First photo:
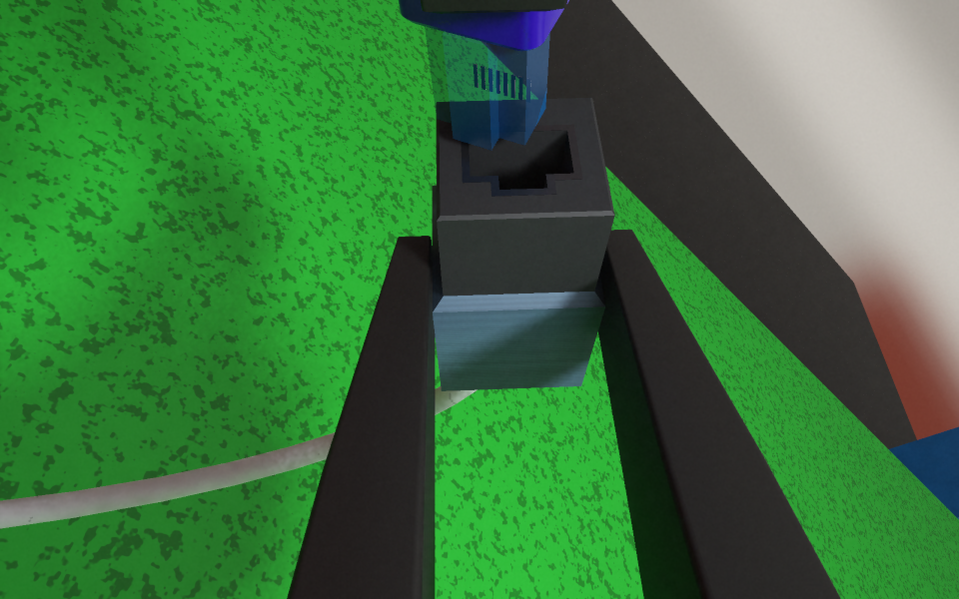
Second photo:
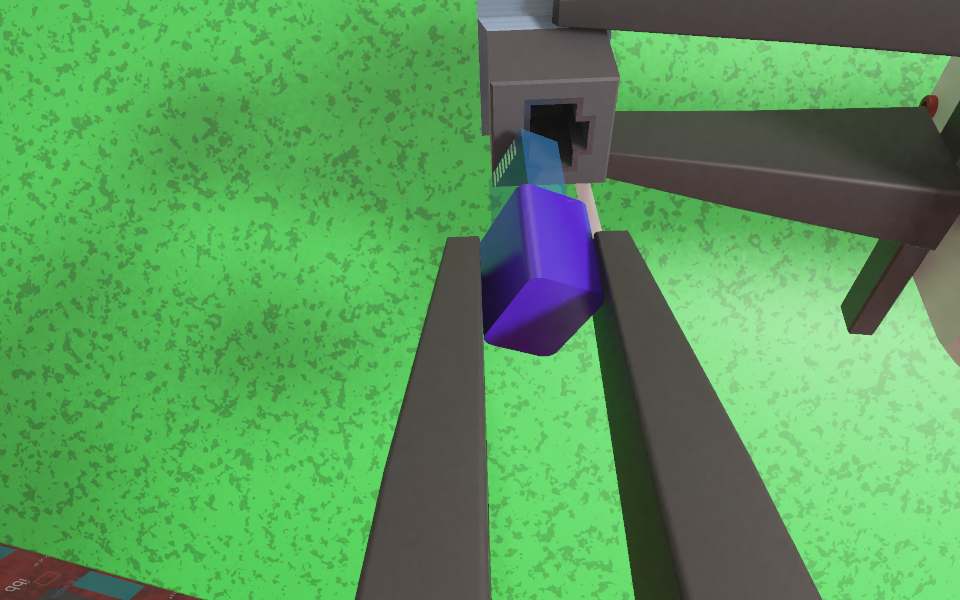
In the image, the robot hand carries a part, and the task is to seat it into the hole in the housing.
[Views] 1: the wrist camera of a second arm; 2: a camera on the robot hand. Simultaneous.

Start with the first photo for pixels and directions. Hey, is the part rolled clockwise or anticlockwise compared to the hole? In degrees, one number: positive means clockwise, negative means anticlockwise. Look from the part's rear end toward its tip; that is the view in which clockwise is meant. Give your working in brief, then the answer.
Across its tip, its midline runs from (448, 102) to (535, 128)
Matched to the hole, that would run from (443, 118) to (538, 112)
So it's rolled about 27° clockwise
=> 27
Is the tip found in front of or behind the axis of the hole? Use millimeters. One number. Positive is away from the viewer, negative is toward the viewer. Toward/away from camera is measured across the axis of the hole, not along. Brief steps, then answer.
The first photo: tip at (491, 115), hole at (519, 152)
The second photo: tip at (521, 160), hole at (551, 137)
Let g be the gap along the axis, d the offset away from the first photo's camera, and s the offset to the right in the first photo
s ≈ -3.7 mm
In the first photo it looks 4.3 mm out along the axis: 0.71 g + 0.71 d + 0.02 s = 4.3
In the second photo it looks -5.4 mm across the axis (right is positive): -0.96 d + 0.26 s = -5.4
Solving: g = 1.5 mm, d = 4.6 mm
=> 4.6
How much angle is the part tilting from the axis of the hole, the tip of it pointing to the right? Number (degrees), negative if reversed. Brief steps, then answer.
Tip at (491, 115)
10 mm back along its center line: (488, 46)
If it were straight, that would be at (492, 44)
The difference has a component of 3.8 px to the left
At about 9.16 px/mm, that's 3.8 / 9.16 = 0.4 mm
Its rear end leans asin(0.4 / 10) = 2° that way, so its tip points to the right
=> 2
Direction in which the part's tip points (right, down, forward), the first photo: [0.05, 0.51, 0.86]
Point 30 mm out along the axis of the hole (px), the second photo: (572, 272)
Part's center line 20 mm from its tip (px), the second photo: (533, 250)
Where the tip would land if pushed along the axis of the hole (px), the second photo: (521, 154)
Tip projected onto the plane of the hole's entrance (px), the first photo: (491, 124)
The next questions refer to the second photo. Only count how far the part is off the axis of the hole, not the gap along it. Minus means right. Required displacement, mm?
-5.3 mm
